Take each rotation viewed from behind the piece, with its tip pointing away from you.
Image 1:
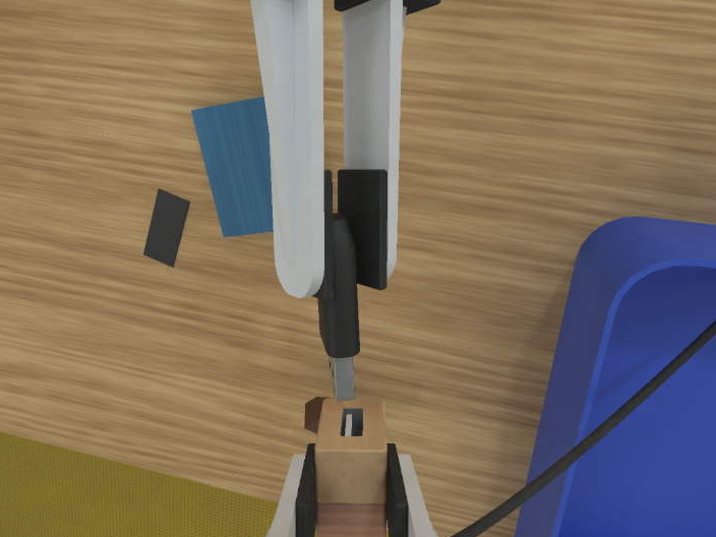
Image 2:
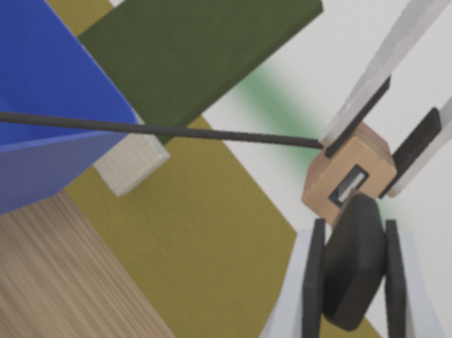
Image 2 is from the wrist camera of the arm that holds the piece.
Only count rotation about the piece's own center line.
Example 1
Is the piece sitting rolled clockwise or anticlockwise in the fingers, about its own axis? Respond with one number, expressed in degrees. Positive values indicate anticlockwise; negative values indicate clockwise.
-27
